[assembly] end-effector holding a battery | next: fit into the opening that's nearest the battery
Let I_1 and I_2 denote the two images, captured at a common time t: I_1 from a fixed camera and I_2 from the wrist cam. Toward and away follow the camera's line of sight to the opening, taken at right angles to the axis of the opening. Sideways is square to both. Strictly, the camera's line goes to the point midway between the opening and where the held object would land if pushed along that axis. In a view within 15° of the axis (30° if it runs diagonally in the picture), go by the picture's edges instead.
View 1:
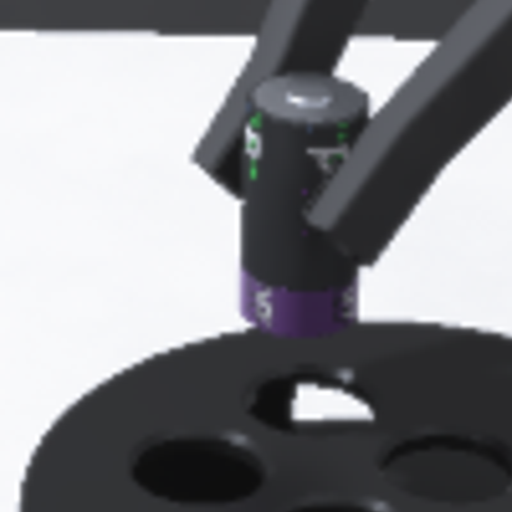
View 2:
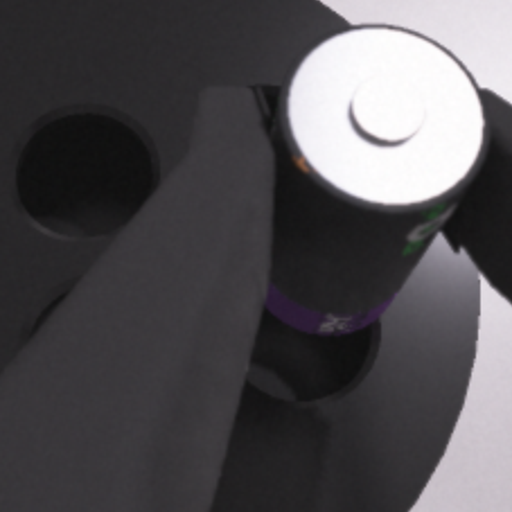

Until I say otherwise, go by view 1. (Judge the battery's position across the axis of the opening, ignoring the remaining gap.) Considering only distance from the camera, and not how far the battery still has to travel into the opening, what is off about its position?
It is too close to the camera
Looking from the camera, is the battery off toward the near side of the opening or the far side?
Near side
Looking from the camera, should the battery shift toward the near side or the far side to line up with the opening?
Far side
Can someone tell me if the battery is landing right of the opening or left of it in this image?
It's landing left of it.
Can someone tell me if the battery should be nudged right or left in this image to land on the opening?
It should be nudged right.
